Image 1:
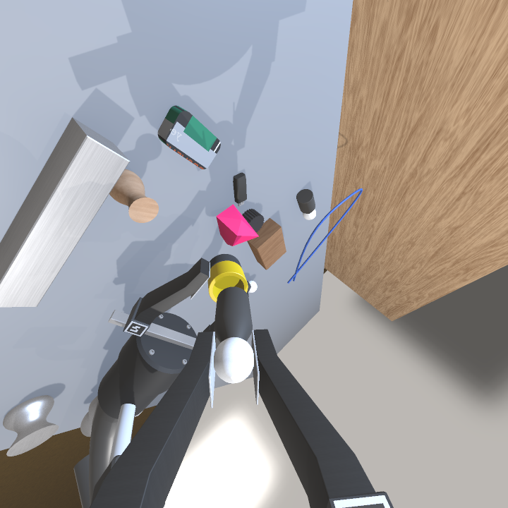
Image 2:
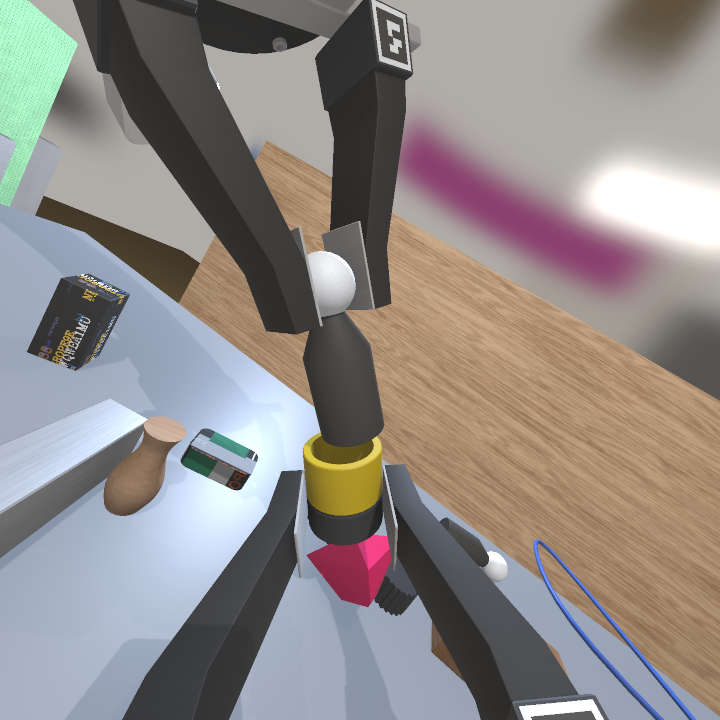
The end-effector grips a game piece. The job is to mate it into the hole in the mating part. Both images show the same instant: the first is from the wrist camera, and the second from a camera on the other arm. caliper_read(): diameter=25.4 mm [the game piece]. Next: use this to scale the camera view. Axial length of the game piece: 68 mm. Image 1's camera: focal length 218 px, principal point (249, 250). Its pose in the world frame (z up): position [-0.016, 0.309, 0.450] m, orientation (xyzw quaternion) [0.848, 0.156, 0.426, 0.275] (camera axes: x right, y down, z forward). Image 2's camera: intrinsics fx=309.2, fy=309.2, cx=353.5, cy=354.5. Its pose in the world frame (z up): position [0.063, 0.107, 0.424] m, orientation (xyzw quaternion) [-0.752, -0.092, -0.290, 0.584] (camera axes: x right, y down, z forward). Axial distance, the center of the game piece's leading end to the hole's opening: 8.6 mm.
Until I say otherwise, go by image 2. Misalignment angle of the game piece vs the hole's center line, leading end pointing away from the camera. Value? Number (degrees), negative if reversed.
2
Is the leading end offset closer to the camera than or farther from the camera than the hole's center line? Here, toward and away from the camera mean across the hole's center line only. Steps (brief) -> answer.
Image 2: leading end at (352, 428), hole at (342, 445)
Image 1: leading end at (233, 300), hole at (228, 289)
Let g be the gap along the axis, d the offset away from image 2's camera, and s the offset to the right in image 2
s ≈ 4.7 mm
In image 2 it looks 6.2 mm out along the axis: 0.86 g + 0.51 d - 0.01 s = 6.2
In image 1 it looks 9.1 mm out along the axis: 0.58 g - 0.56 d + 0.59 s = 9.1
Solving: g = 8.7 mm, d = -2.3 mm
=> closer
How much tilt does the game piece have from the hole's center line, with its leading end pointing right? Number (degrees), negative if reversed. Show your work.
Leading end at (352, 428)
50 mm back along its center line: (326, 305)
If it were straight, that would be at (347, 302)
The difference has a component of 20.8 px left
At about 2.81 px/mm, that's 20.8 / 2.81 = 7.4 mm
Its rear end leans asin(7.4 / 50) = 9° that way, so its leading end points right
=> 9
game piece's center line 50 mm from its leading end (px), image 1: (233, 349)
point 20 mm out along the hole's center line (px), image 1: (232, 304)
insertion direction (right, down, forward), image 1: [-0.22, -0.42, 0.88]
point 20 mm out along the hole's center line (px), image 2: (339, 400)
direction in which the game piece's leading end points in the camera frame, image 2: [0.18, 0.94, 0.28]
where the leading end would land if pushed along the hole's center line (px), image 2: (353, 448)
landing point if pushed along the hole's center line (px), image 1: (231, 293)
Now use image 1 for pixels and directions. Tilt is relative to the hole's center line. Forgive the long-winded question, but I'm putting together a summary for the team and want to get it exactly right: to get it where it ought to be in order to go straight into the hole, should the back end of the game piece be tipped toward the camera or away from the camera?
Away
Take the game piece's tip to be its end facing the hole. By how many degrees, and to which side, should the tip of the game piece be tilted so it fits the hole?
7° to the left
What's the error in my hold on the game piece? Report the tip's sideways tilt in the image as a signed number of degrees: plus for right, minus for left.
7°
